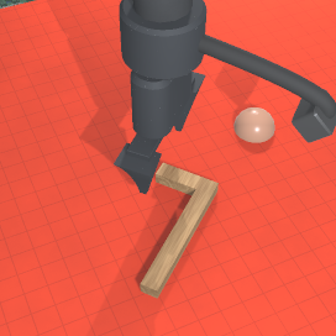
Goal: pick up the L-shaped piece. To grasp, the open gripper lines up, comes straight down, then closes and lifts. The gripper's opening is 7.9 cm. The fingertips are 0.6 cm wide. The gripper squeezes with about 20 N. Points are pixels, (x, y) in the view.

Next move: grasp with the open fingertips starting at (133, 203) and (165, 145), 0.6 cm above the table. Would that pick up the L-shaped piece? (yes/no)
no
